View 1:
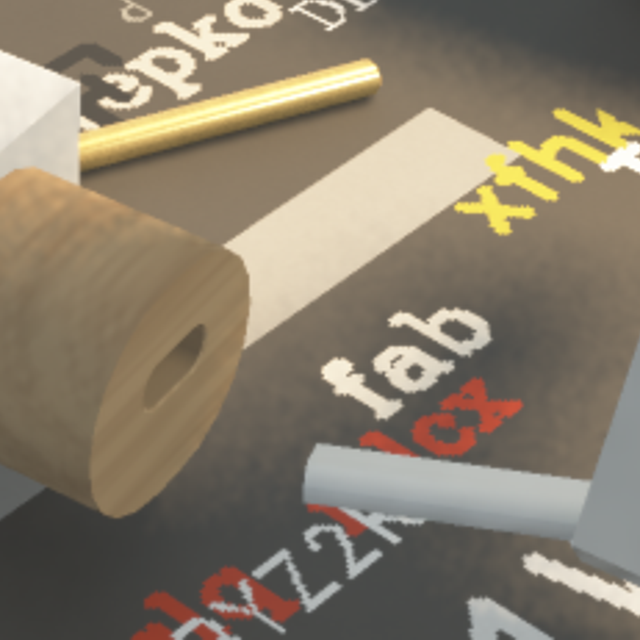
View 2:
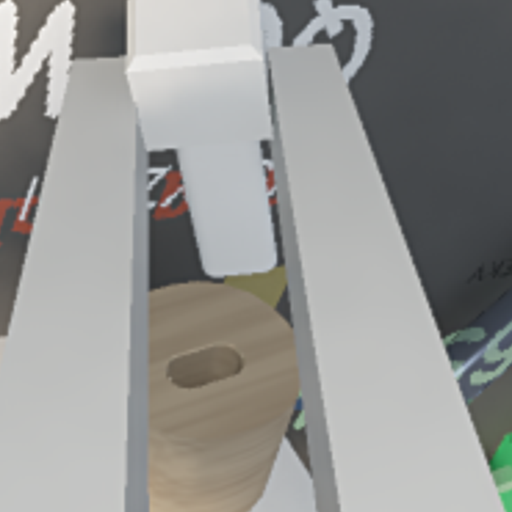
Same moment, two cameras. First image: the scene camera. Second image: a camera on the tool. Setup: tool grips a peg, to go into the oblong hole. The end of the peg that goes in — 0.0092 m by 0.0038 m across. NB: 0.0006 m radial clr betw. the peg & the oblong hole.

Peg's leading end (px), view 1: (310, 472)
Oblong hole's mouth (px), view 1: (175, 368)
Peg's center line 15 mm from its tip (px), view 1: (482, 497)
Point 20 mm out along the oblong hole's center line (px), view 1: (368, 455)
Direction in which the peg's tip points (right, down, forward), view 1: [-0.96, -0.10, 0.25]
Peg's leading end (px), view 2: (239, 260)
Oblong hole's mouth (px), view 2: (205, 364)
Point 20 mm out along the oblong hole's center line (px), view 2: (236, 254)
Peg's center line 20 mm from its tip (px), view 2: (221, 163)
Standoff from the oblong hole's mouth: 15.9 mm
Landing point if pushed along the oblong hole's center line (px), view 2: (215, 346)
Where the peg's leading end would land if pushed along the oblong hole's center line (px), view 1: (159, 403)
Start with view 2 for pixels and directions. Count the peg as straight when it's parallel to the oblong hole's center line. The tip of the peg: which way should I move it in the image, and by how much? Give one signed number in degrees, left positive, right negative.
14°
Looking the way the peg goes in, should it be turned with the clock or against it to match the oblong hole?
Against it
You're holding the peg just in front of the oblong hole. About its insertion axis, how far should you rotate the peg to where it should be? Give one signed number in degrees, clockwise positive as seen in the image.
-26°
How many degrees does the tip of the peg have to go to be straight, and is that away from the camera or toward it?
16°, toward the camera
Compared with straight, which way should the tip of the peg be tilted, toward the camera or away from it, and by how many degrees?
Toward the camera, 16°
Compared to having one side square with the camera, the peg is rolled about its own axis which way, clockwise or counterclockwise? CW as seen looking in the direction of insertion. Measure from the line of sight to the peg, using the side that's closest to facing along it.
Clockwise
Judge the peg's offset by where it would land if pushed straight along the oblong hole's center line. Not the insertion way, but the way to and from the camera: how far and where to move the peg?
3.4 mm closer to the camera
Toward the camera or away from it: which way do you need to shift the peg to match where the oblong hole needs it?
Toward
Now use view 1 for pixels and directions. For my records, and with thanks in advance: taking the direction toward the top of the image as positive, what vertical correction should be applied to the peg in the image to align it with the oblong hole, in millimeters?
+3.5 mm
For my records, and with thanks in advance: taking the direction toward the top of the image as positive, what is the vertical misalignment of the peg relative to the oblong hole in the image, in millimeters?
-3.5 mm
